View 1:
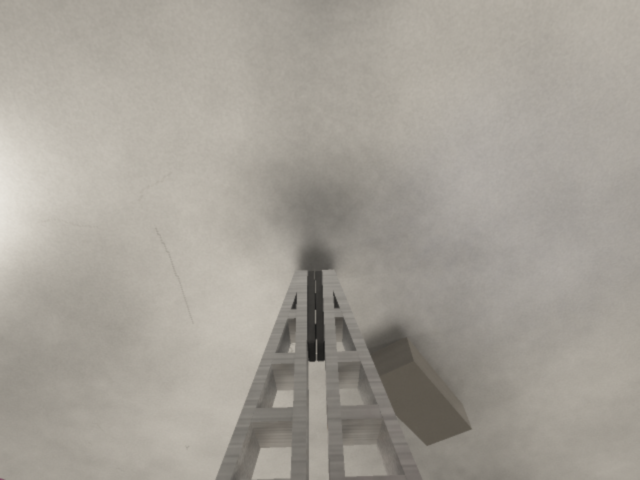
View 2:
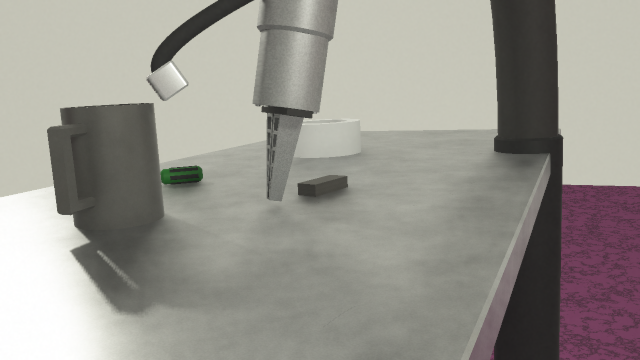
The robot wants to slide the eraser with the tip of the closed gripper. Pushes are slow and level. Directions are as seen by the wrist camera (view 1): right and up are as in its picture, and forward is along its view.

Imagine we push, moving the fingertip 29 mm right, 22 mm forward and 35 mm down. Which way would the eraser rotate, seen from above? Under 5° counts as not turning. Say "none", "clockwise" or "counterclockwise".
none

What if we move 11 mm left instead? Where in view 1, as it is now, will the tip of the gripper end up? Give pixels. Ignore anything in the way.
(282, 281)

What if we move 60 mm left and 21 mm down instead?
(131, 344)

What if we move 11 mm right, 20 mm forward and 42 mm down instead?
(344, 385)

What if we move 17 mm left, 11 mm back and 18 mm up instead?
(257, 225)

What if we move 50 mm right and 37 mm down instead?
(468, 393)

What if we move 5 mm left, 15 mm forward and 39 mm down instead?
(303, 382)
